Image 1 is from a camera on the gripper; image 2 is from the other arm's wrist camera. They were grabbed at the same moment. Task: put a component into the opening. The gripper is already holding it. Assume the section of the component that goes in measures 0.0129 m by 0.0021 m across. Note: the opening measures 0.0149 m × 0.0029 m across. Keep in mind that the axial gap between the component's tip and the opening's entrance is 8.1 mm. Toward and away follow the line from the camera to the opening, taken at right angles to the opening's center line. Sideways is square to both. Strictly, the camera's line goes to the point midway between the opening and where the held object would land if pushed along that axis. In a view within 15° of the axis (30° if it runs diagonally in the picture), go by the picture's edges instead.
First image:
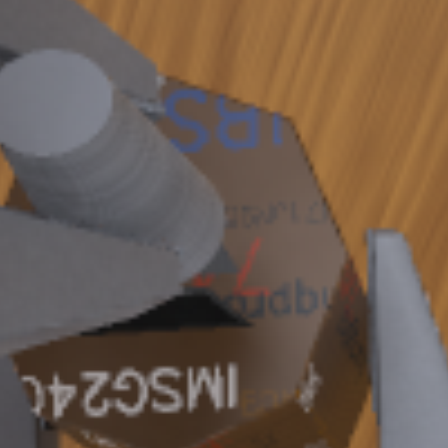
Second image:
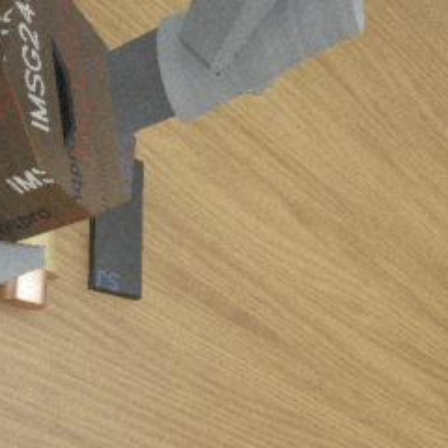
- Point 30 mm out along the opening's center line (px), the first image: (68, 197)
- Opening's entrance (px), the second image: (65, 96)
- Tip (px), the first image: (169, 266)
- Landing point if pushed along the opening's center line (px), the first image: (189, 292)
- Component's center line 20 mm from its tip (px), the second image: (237, 44)
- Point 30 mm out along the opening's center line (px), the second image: (244, 13)
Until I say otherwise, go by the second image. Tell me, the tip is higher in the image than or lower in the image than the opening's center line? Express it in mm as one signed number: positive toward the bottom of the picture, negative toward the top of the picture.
3
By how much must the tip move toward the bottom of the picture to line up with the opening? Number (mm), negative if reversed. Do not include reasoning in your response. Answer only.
-3
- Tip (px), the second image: (114, 98)
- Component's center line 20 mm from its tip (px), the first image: (109, 186)
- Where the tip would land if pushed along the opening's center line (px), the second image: (73, 117)
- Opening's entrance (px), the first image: (161, 310)
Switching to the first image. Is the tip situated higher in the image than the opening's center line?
Yes
